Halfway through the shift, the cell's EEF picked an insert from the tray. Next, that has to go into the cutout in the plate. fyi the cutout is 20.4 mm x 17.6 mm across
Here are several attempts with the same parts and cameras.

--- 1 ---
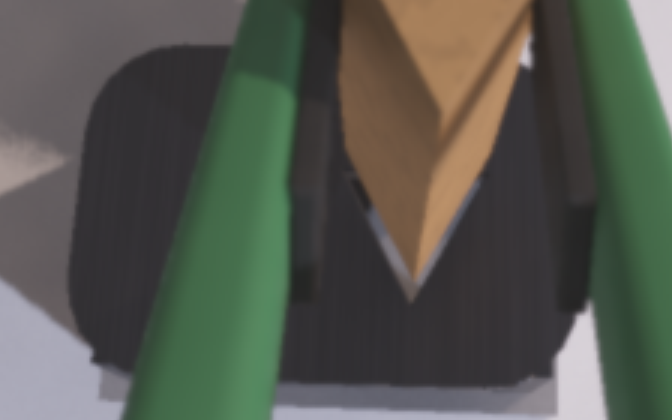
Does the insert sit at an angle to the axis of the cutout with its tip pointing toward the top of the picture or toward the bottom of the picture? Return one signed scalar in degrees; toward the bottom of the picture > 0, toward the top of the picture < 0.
0

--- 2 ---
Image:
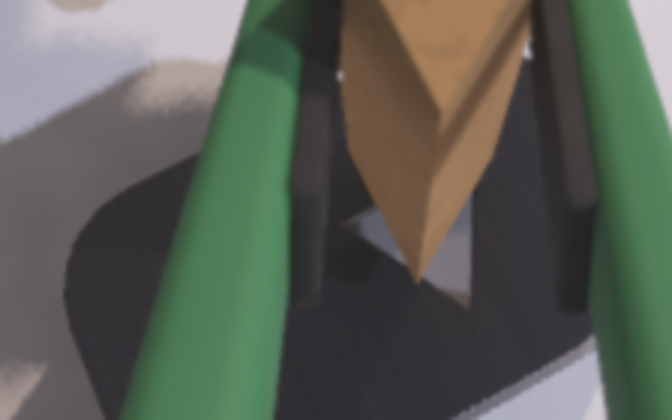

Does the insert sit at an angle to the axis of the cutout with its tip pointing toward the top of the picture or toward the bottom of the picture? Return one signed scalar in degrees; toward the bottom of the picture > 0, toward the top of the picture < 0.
0

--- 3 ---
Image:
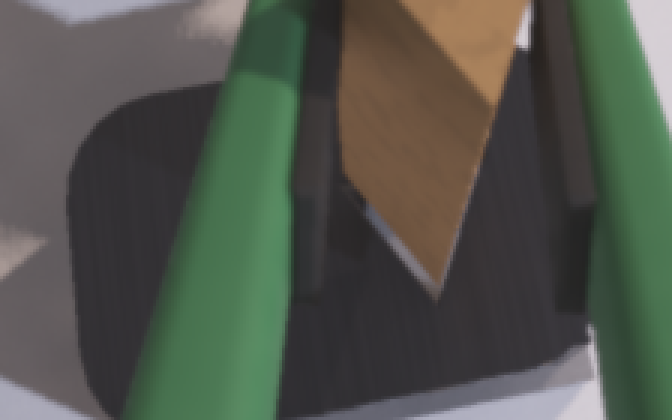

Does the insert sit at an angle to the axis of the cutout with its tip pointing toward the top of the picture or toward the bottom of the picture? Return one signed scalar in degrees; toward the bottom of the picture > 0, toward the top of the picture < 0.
0

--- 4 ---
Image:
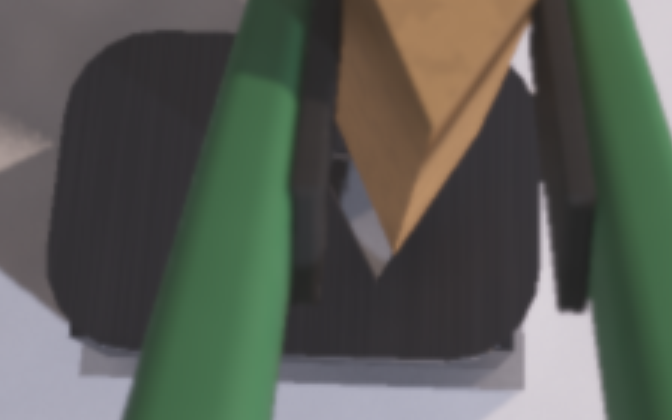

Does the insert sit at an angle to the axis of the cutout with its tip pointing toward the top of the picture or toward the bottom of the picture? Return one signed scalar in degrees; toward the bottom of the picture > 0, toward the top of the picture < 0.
-2

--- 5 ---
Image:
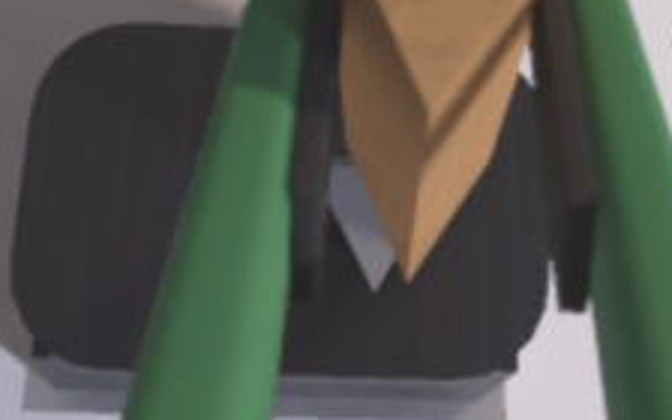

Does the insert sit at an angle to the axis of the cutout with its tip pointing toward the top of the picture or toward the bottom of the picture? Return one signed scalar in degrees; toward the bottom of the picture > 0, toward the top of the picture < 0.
-3

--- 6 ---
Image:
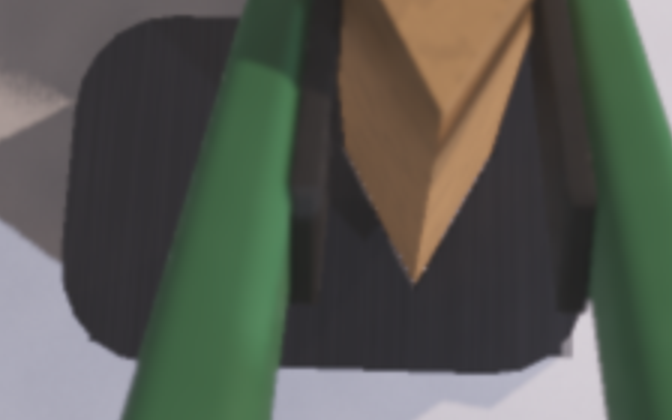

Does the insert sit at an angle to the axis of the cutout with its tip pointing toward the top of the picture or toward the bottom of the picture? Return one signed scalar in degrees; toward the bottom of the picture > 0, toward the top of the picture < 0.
8

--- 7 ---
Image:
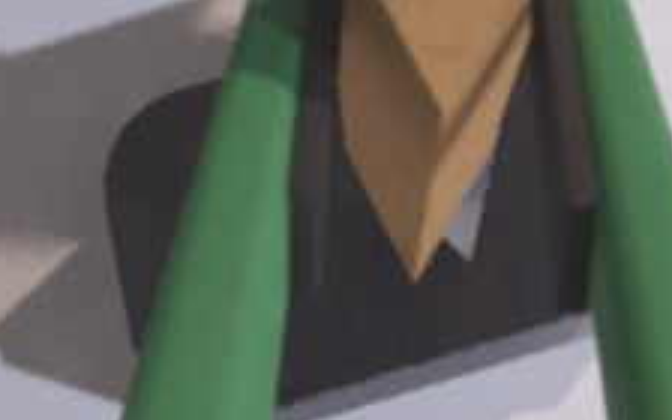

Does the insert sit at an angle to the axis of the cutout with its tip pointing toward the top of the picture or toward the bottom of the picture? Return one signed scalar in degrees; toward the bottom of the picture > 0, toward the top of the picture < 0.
0

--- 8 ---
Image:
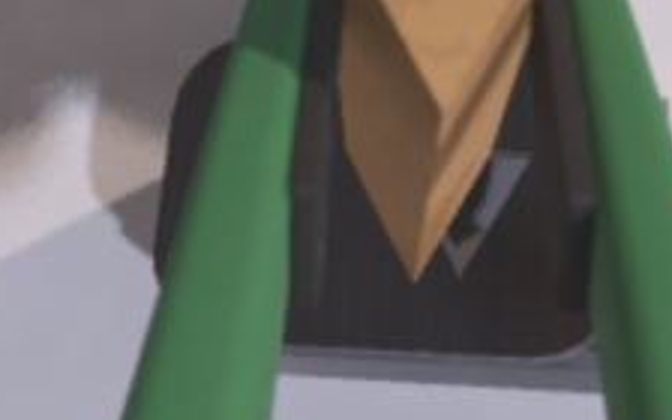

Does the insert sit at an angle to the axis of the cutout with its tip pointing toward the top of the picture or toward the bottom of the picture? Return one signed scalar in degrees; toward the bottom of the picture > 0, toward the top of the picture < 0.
-1
